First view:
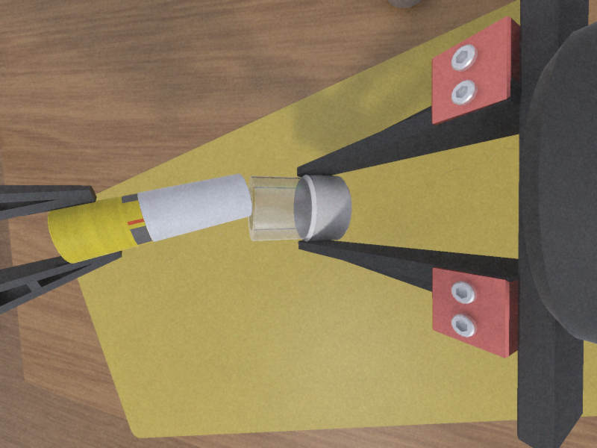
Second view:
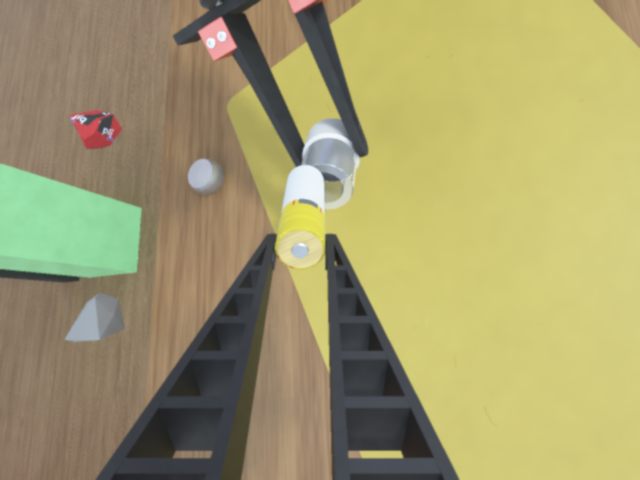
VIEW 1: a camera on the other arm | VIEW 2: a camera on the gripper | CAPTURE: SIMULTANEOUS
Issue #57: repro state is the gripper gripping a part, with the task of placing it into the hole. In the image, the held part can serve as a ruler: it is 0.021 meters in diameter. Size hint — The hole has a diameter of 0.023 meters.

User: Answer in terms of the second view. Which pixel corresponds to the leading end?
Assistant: (305, 182)
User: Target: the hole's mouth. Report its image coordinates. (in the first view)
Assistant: (250, 208)
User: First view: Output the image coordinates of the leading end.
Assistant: (244, 195)
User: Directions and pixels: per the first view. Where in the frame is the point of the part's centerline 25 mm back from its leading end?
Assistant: (190, 207)
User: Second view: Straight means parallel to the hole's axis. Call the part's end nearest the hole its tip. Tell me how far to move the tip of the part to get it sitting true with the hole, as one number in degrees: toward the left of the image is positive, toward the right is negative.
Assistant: -5°
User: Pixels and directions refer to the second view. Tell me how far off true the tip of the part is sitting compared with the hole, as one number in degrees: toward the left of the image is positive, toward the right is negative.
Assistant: 5°
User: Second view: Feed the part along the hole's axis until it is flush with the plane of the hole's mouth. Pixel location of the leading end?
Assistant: (306, 178)
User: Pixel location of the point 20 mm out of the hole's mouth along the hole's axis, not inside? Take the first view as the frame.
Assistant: (211, 209)
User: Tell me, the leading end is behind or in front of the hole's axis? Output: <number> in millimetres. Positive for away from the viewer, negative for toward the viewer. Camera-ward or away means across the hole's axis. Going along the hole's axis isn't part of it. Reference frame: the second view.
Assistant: -4
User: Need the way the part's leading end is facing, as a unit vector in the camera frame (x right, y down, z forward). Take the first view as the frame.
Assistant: [0.87, -0.27, 0.42]
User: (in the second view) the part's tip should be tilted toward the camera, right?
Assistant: yes
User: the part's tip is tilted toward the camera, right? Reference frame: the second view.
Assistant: no
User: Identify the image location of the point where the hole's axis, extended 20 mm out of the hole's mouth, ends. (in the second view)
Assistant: (319, 210)
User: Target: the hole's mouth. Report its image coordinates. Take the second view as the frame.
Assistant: (324, 188)
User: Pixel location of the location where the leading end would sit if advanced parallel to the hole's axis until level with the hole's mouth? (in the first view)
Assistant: (252, 195)
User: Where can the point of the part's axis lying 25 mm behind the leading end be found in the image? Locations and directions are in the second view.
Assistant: (304, 201)
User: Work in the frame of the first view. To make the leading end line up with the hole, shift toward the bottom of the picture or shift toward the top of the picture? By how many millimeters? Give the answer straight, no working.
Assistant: 7 mm down
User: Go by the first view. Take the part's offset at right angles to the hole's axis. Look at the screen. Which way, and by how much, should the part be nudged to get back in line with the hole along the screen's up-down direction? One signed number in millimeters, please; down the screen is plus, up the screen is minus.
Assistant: +7 mm
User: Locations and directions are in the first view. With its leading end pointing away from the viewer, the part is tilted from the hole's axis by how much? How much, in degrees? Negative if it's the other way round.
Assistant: 10
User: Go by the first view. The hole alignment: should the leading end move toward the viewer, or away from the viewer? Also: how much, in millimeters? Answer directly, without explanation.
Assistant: 10 mm away
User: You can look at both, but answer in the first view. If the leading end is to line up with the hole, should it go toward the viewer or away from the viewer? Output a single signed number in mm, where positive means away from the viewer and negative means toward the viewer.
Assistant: 10
